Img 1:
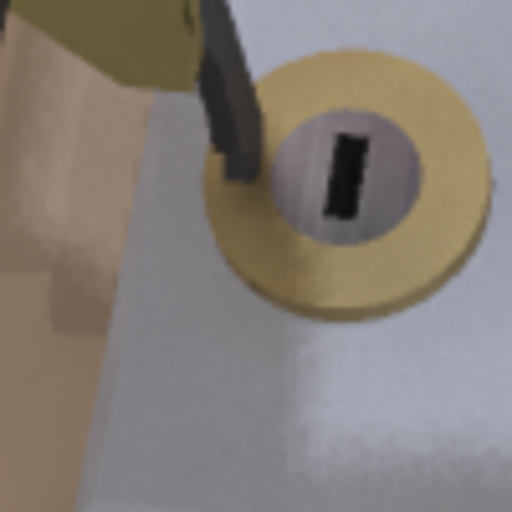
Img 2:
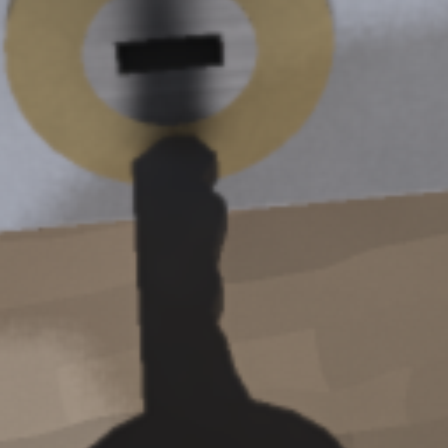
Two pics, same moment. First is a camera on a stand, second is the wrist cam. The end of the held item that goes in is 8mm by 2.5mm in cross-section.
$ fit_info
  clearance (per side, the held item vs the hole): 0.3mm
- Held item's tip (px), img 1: (247, 167)
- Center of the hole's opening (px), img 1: (346, 176)
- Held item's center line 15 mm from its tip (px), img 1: (222, 91)
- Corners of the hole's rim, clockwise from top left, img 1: (336, 133), (370, 136), (356, 221), (321, 217)
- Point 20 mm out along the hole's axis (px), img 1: (318, 74)
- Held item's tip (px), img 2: (179, 147)
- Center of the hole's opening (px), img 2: (169, 53)
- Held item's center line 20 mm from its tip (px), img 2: (194, 310)
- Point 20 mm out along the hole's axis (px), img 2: (183, 209)
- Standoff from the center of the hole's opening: 0.1 mm
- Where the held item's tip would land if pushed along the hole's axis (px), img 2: (179, 146)
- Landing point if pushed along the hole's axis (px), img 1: (247, 168)
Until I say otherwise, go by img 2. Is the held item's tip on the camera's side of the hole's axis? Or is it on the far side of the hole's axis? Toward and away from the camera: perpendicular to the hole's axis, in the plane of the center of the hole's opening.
Far side
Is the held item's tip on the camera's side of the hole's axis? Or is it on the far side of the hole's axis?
Far side
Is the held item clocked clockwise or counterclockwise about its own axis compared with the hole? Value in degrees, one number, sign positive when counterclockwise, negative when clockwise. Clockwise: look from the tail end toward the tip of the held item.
0
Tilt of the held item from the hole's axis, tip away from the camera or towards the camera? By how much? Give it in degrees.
0 degrees
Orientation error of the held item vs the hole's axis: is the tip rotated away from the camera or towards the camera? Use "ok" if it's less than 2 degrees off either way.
ok
